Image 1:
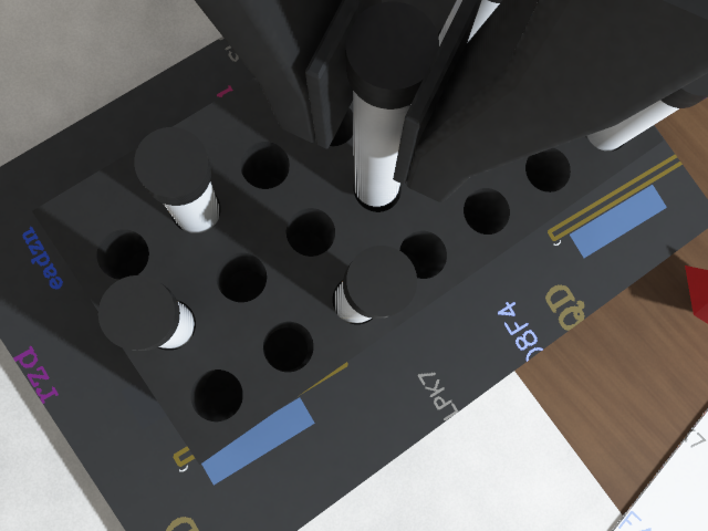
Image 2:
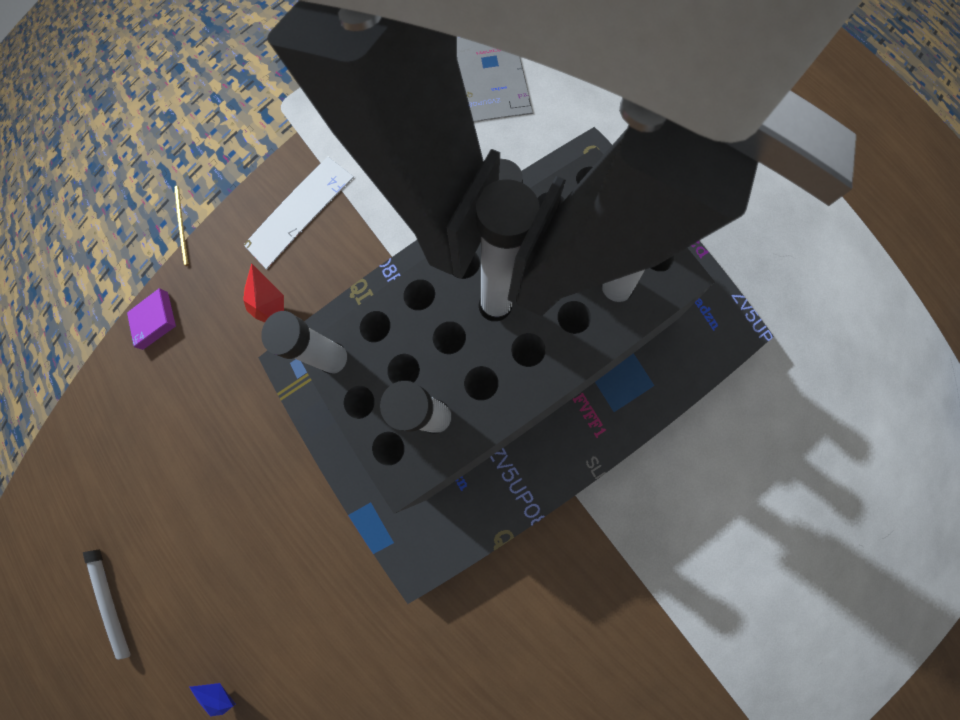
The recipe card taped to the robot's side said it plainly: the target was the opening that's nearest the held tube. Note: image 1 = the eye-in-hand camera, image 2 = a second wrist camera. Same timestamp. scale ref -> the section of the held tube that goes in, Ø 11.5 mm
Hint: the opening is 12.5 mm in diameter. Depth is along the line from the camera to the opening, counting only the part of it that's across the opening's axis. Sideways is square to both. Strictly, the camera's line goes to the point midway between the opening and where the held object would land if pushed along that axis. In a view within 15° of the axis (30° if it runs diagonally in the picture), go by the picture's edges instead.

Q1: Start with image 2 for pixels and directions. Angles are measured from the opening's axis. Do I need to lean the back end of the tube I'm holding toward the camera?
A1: No.
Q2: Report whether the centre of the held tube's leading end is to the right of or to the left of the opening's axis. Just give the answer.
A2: Right
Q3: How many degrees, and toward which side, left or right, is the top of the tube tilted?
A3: 5.8 degrees, right
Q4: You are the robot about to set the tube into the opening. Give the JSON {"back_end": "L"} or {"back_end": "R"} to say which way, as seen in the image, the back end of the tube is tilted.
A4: {"back_end": "R"}
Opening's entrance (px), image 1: [377, 188]
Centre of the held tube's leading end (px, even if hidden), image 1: [376, 185]
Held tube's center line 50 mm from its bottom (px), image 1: [384, 111]
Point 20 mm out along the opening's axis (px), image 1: [389, 167]
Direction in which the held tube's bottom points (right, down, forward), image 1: [0.00, 0.16, 0.99]
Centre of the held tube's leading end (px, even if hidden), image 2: [496, 301]
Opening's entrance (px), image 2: [495, 305]
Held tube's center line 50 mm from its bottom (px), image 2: [502, 250]
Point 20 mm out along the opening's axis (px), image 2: [490, 287]
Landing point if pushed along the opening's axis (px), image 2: [497, 304]
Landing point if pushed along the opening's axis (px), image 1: [374, 188]
